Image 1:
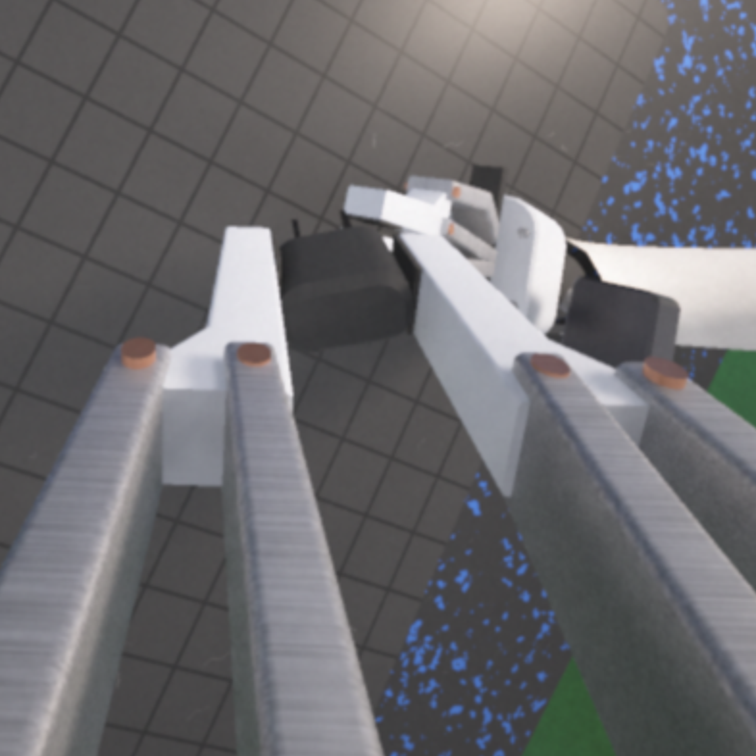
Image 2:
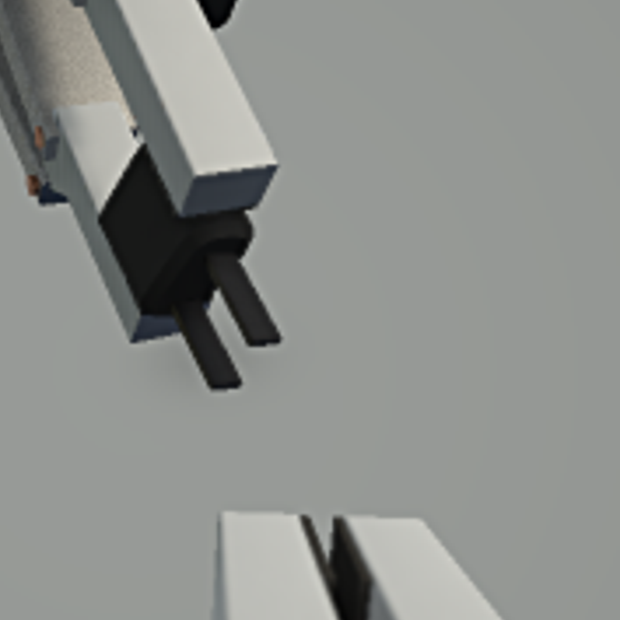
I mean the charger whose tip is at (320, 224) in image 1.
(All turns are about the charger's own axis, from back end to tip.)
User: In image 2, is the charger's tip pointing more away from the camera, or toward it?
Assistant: Toward

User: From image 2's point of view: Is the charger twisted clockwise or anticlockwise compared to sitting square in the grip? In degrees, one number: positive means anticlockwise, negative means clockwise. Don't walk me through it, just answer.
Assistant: -15

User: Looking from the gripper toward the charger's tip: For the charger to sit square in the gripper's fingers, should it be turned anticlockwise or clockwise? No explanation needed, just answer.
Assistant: Clockwise
